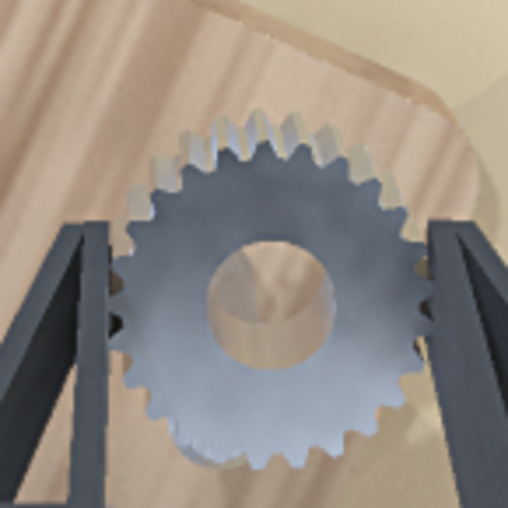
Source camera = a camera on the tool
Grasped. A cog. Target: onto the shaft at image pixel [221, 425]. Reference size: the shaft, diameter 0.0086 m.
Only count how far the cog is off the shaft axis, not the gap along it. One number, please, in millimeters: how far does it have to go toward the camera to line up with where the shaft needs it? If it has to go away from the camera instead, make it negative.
-12.9 mm
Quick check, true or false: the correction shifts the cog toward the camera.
False
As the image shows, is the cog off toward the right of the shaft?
Yes
